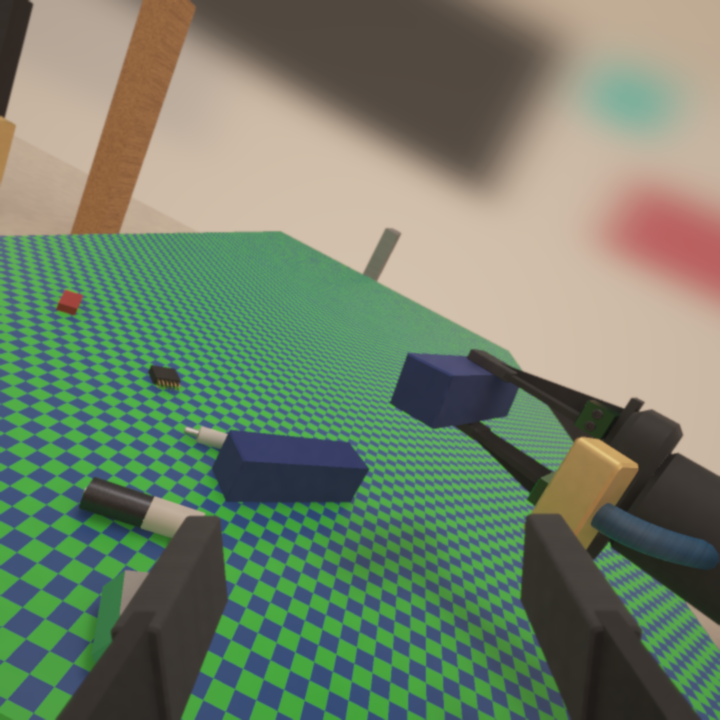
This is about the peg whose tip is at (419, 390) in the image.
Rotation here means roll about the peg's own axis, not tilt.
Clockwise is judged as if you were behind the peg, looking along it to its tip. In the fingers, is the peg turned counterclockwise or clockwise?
clockwise

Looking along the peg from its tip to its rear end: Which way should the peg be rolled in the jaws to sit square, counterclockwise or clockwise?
clockwise

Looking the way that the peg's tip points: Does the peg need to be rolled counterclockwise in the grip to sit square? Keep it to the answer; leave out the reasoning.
yes
